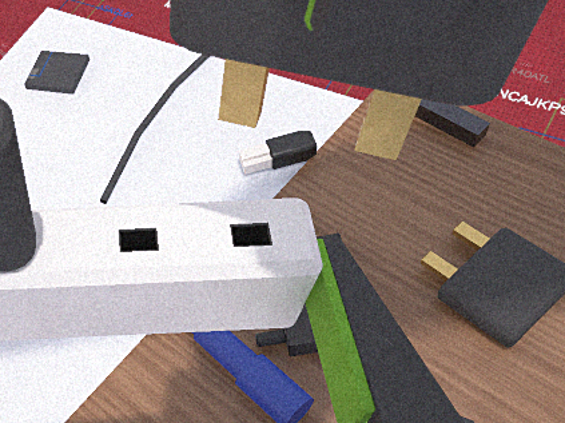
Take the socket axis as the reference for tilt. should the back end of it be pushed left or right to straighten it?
right

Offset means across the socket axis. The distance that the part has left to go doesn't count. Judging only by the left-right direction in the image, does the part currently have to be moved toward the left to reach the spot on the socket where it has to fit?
Yes

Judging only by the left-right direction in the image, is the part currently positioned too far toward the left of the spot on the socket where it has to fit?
No

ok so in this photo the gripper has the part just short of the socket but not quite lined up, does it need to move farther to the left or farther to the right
farther to the left

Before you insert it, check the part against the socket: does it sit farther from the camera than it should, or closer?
Farther

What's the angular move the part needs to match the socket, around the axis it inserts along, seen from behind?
24 degrees counterclockwise

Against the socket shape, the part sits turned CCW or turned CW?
CW

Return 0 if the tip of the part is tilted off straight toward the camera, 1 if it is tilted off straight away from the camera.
0

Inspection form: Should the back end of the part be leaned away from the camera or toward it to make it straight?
The back end should be leaned 5° toward the camera.
